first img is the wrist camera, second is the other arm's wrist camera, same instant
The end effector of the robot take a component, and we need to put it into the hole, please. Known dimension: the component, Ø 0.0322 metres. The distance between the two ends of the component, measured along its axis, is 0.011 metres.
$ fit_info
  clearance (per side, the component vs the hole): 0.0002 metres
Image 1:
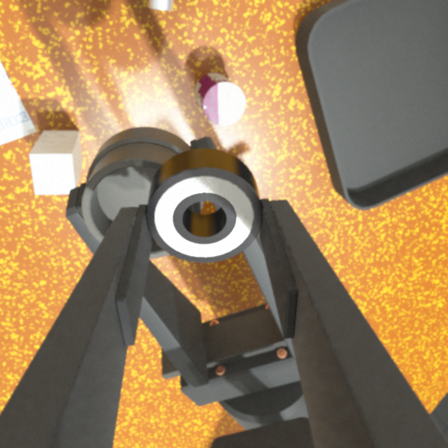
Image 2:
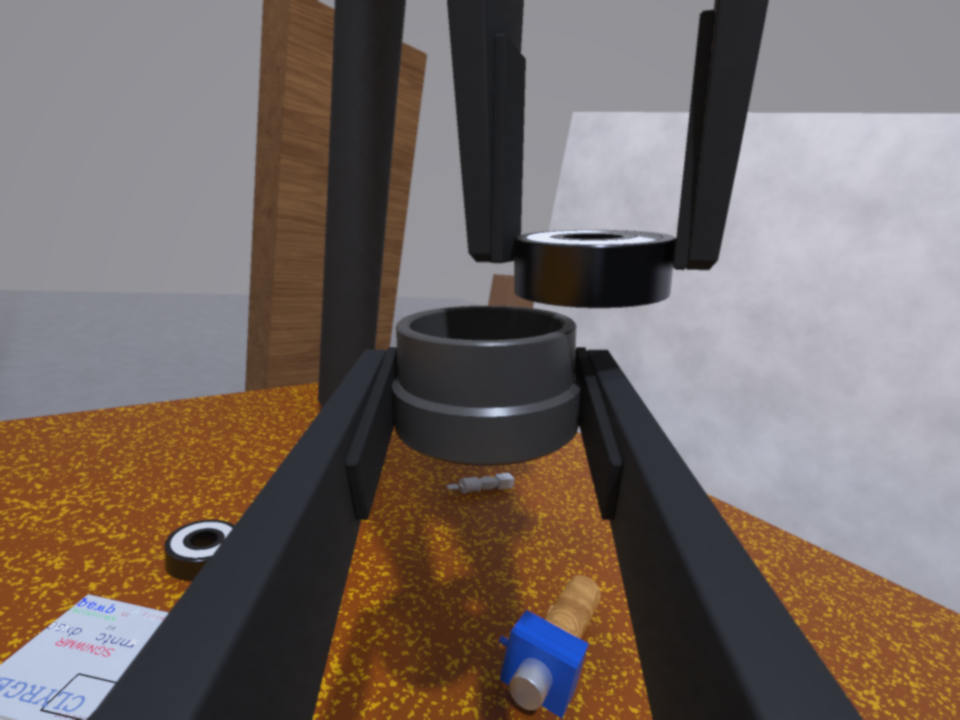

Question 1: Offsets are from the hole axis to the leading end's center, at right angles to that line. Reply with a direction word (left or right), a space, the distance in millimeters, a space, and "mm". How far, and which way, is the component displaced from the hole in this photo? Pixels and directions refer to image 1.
right 18.6 mm
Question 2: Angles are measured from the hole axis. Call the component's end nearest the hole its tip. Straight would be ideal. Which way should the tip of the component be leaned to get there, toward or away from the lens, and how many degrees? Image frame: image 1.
Away from the lens, 2.8°
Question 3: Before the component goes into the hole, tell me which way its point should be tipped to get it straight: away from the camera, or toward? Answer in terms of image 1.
Away
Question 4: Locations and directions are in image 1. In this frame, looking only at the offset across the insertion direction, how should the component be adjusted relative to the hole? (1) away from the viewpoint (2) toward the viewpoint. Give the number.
1
